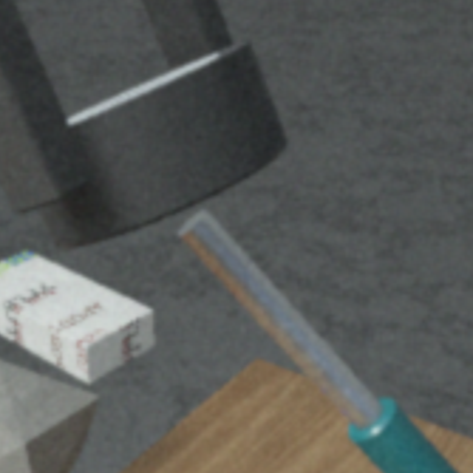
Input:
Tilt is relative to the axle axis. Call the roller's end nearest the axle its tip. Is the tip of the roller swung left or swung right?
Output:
It's swung left.
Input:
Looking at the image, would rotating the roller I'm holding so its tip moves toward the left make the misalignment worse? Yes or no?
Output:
Yes
